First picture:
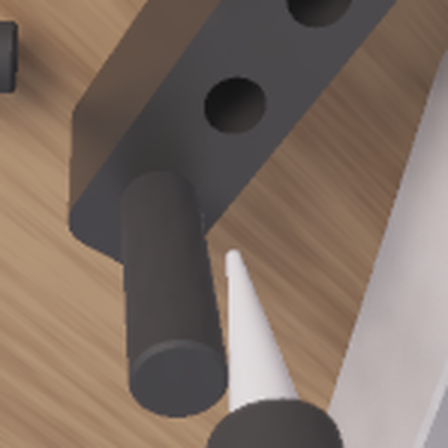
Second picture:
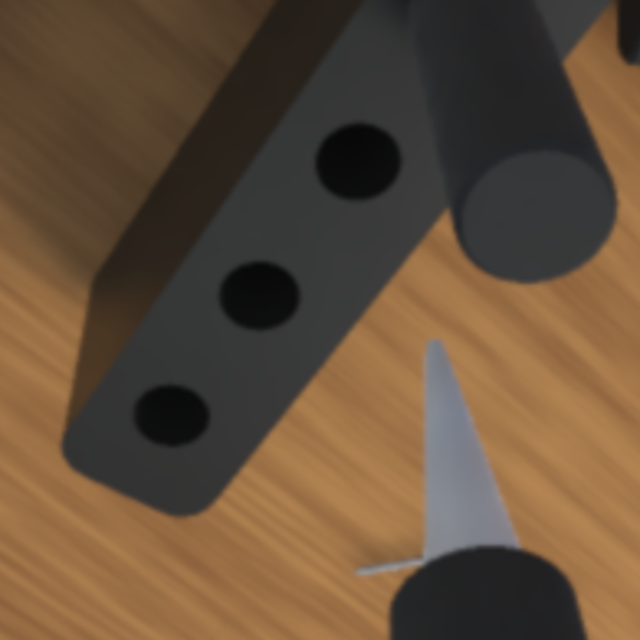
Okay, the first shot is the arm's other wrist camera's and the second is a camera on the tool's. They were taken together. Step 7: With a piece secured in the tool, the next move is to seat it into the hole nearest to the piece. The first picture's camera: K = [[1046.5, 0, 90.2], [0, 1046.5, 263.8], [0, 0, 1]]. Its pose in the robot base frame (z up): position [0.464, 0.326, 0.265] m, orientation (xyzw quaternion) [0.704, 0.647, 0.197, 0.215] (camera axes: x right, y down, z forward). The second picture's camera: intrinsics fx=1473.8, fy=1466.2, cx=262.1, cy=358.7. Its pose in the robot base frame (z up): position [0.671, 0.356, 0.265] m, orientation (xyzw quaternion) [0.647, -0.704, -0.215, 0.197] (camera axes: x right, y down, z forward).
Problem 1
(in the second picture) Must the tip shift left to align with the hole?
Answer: yes
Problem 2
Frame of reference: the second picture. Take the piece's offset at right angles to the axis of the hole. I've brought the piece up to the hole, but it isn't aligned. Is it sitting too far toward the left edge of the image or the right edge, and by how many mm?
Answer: The right edge, 7 mm
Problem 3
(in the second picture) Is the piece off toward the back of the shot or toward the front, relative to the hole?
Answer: Toward the front
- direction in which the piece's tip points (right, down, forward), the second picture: [0.00, -0.56, 0.83]
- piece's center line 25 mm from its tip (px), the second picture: (456, 470)
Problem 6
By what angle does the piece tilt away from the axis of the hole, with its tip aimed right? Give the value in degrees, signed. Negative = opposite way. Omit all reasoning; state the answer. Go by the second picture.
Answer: 0
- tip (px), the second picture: (435, 346)
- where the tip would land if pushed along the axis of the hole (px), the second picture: (400, 149)
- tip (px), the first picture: (233, 255)
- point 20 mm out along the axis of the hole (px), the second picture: (365, 223)
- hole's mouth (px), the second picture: (358, 162)
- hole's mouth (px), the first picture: (234, 106)
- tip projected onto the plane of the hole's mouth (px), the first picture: (204, 115)
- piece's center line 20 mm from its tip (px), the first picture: (248, 324)
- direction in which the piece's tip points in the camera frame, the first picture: [0.00, -0.56, 0.83]
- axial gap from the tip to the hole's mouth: 56 mm
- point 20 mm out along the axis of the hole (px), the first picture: (246, 148)
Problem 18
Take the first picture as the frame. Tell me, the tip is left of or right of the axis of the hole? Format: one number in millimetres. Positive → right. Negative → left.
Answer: -7
